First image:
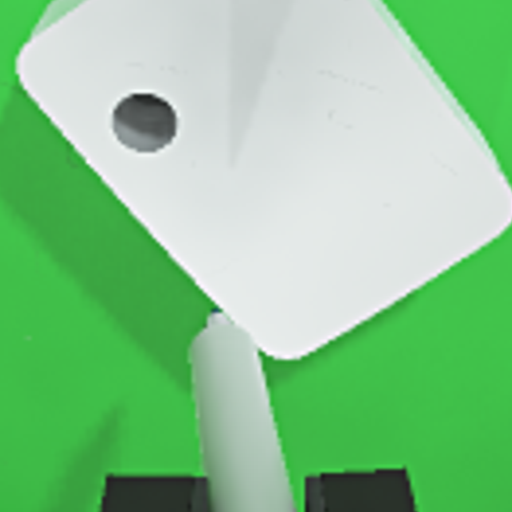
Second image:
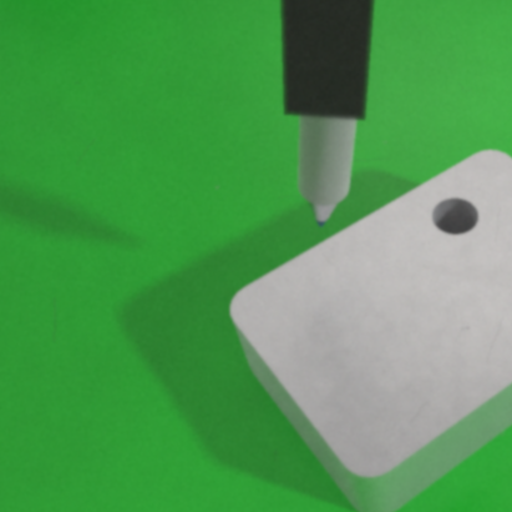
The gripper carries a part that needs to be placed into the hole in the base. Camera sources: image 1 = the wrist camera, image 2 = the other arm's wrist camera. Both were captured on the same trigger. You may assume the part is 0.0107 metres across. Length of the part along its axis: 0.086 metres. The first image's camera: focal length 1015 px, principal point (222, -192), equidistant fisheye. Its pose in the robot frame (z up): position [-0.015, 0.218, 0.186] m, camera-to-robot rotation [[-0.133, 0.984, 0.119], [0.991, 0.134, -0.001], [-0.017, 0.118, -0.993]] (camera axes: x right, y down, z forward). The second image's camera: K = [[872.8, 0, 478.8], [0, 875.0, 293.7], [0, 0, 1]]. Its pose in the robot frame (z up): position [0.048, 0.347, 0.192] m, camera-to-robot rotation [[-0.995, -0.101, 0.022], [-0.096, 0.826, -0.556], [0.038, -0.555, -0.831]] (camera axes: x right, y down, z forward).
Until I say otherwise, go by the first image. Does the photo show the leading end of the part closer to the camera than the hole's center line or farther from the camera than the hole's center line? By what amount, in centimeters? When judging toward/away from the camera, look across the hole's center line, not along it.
Farther, 2.91 cm
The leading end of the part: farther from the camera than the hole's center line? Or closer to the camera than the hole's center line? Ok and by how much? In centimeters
Farther, 2.91 cm
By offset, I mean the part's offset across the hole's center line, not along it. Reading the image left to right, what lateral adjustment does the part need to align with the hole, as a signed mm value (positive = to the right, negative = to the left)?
-16.0 mm
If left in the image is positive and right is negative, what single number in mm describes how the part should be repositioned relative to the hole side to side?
+16.0 mm
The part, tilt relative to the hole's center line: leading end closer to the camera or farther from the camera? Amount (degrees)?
Farther, 9.4 deg
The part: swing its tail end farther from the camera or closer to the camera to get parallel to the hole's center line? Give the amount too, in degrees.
Farther, 9.4 deg
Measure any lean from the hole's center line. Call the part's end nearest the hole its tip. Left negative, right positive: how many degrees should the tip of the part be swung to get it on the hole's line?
4.5°
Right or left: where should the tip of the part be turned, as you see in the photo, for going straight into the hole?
right
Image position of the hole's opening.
(144, 123)
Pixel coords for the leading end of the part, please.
(215, 310)
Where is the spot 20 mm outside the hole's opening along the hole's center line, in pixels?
(132, 175)
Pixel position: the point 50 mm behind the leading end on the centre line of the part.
(244, 471)
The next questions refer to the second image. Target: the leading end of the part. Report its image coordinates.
(320, 224)
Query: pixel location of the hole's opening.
(455, 216)
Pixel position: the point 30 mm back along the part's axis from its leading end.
(326, 142)
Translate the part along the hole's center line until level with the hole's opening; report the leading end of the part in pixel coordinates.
(326, 258)
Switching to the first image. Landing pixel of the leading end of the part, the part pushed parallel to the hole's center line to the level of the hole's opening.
(217, 271)
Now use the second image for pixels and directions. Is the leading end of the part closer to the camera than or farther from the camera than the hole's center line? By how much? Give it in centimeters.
Closer, 1.02 cm
